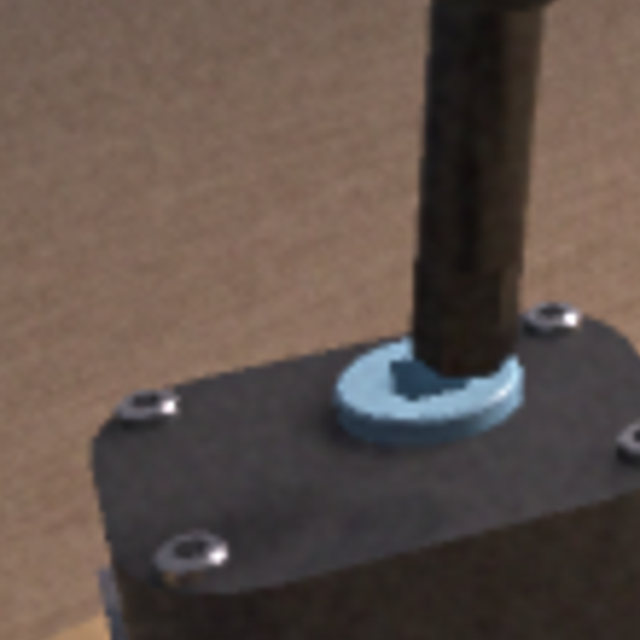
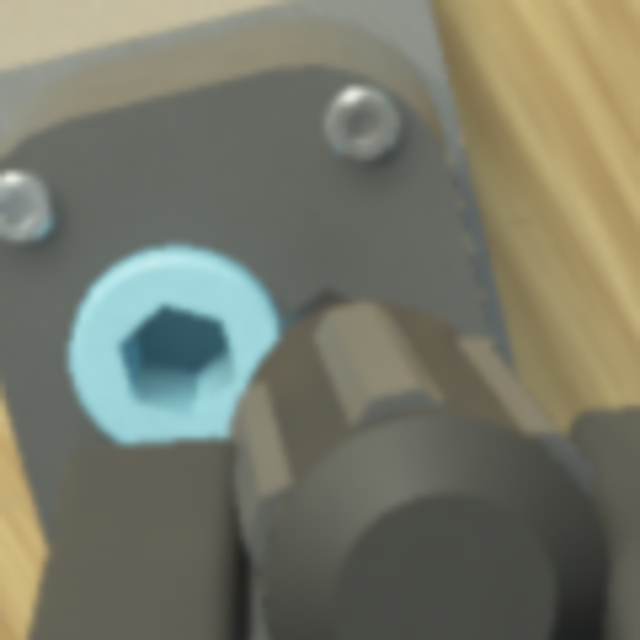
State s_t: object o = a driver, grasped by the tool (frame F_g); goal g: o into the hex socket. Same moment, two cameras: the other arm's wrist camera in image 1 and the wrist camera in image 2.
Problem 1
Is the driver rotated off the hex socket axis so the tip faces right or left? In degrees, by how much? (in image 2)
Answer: left, 3°
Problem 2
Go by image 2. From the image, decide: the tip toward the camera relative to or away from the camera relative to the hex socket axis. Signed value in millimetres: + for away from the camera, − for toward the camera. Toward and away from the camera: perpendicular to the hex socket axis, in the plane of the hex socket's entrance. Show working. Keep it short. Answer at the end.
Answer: Image 2: tip at [330, 345], hex socket at [178, 361]
Image 1: tip at [462, 358], hex socket at [427, 375]
Let g be the gap along the axis, d the offset away from image 2's camera, and s the offset to the right in image 2
s ≈ 11.1 mm
In image 2 it looks -2.5 mm out along the axis: 0.32 g + 0.94 d - 0.08 s = -2.5
In image 1 it looks 1.0 mm out along the axis: 0.89 g + 0.05 d - 0.45 s = 1.0
Solving: g = 7.0 mm, d = -4.1 mm
So: -4.1
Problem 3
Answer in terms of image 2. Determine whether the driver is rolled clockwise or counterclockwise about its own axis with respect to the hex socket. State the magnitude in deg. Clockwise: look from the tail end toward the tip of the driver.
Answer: clockwise, 9°
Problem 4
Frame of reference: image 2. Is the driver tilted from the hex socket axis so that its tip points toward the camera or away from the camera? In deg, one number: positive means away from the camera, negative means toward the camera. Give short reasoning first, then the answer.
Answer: Tip at [330, 345]
50 mm back along its center line: [394, 487]
If it were straight, that would be at [339, 633]
The difference has a component of 142.6 px toward the camera
At about 17.0 px/mm, that's 142.6 / 17.0 = 8.4 mm
Its tail end leans asin(8.4 / 50) = 10° that way, so its tip points away from the camera
So: 10
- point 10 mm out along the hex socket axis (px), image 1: [413, 271]
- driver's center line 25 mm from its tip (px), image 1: [483, 70]
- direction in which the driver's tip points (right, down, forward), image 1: [-0.13, 0.89, 0.43]
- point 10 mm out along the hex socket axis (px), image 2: [172, 406]
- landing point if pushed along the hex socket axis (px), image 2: [329, 316]
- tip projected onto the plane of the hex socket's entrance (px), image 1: [471, 432]
